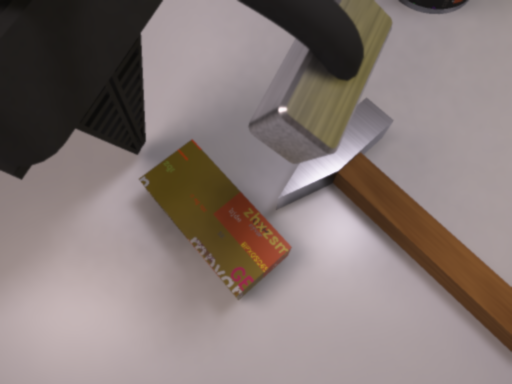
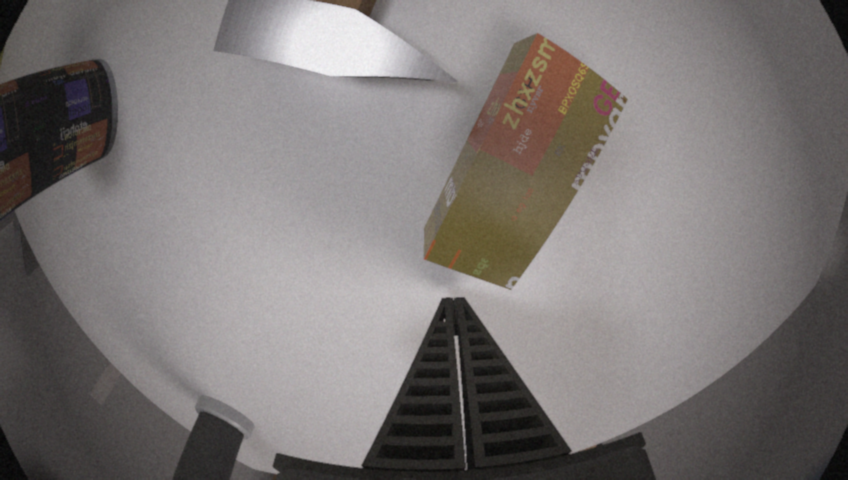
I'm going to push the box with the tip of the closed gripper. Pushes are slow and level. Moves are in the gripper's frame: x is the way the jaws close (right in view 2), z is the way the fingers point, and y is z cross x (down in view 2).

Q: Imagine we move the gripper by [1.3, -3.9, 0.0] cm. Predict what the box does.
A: It slides along with almost no turn.

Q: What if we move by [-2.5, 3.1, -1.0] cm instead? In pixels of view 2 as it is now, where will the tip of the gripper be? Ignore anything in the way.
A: [407, 356]

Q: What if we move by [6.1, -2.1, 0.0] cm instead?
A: [573, 266]

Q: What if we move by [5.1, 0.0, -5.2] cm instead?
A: [581, 377]
